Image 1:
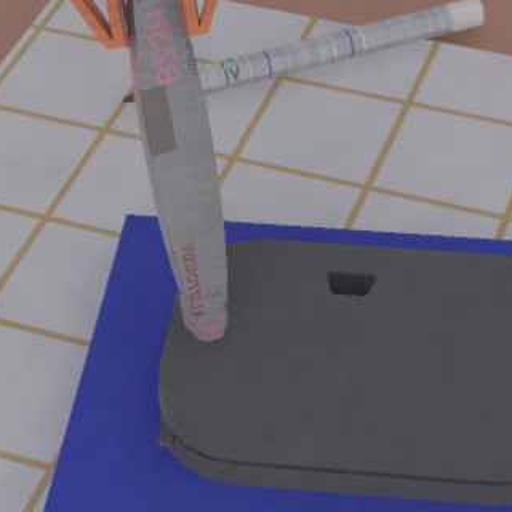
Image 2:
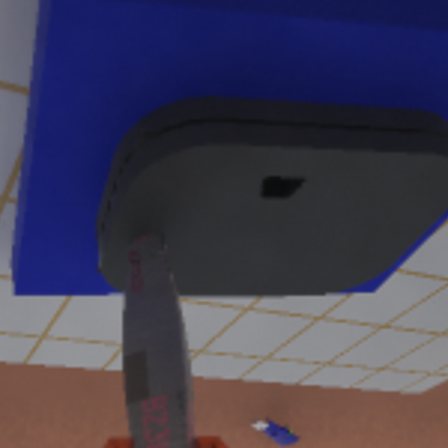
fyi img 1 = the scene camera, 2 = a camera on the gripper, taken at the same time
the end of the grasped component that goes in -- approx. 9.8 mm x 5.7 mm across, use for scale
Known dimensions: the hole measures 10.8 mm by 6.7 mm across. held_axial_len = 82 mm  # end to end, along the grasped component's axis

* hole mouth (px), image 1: [350, 283]
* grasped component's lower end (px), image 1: [212, 336]
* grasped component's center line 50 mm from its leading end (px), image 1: [172, 116]
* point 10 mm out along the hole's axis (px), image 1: [350, 250]
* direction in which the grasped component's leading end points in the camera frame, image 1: [0.16, 0.96, 0.21]
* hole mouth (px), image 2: [280, 187]
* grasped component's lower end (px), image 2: [147, 241]
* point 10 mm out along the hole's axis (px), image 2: [289, 223]
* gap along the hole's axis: 0.8 mm
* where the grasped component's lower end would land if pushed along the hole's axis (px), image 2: [146, 238]
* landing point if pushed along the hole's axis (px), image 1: [212, 339]
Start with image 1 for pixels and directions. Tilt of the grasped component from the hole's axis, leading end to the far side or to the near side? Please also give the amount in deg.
near side, 21 degrees
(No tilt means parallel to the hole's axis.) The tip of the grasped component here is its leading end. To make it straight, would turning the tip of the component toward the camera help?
No
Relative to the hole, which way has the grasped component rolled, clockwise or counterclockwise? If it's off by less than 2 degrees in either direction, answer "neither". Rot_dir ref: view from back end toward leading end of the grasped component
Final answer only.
counterclockwise
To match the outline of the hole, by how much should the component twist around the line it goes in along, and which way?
Clockwise, 31°.
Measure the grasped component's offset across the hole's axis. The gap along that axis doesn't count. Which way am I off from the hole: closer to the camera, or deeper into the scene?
Closer to the camera.
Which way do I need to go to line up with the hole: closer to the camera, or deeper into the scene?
Deeper into the scene.
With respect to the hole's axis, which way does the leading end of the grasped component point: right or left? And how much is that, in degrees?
right, 8 degrees
